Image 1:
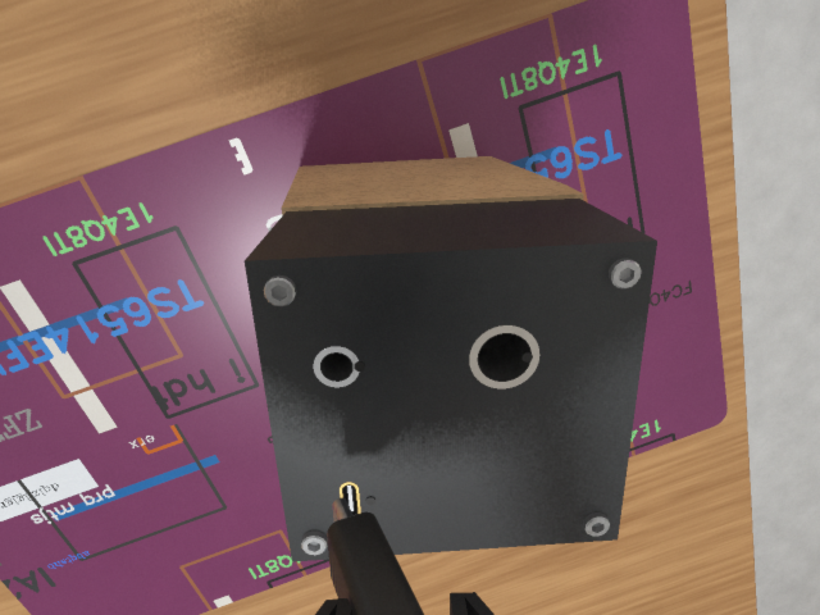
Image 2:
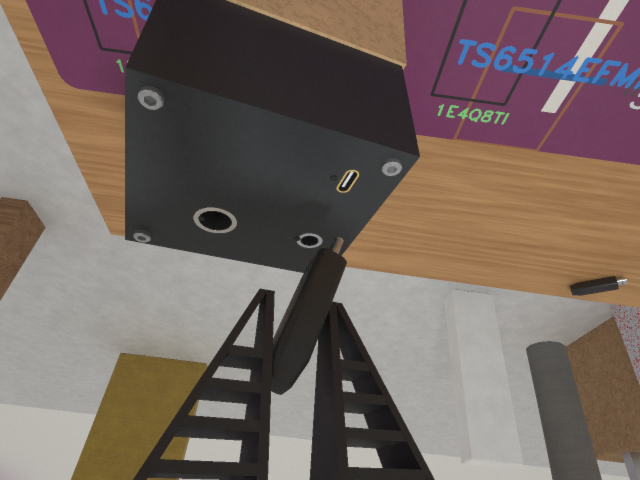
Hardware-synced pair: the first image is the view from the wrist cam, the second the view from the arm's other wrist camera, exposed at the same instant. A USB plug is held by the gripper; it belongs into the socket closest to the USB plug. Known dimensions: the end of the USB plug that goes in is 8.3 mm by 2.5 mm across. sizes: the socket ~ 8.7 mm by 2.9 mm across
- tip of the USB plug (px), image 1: (340,516)
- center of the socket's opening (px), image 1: (350,501)
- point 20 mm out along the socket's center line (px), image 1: (342,584)
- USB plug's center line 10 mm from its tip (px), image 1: (357,558)
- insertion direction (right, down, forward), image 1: [-0.05, -0.36, 0.93]
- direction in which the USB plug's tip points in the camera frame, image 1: [-0.40, -0.32, 0.86]
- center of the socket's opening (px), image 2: (347,181)
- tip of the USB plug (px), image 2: (334,244)
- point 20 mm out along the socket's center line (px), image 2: (350,240)
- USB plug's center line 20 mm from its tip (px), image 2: (310,302)
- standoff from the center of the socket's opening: 14.9 mm
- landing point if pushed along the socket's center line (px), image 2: (333,203)
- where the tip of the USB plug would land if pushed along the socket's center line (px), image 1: (346,461)
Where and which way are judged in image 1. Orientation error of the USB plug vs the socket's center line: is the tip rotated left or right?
left
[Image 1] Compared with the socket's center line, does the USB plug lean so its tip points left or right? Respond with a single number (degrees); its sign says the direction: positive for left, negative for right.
+20
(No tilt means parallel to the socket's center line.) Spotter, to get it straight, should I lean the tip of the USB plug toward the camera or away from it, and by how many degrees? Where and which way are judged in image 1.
Toward the camera, 4°
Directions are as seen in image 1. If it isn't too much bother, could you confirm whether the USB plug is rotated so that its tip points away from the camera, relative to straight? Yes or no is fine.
Yes
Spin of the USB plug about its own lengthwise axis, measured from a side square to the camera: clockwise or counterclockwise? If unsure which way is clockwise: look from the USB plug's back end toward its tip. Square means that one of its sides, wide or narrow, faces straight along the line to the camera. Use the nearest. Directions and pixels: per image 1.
clockwise
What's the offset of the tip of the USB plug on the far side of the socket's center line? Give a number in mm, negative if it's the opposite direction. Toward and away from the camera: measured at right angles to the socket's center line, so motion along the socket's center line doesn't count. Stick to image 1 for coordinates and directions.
-9.9
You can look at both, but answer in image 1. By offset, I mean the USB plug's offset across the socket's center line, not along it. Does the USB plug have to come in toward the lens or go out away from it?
out
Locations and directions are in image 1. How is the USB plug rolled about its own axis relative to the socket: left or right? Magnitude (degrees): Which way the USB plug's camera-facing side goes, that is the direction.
1 degree right
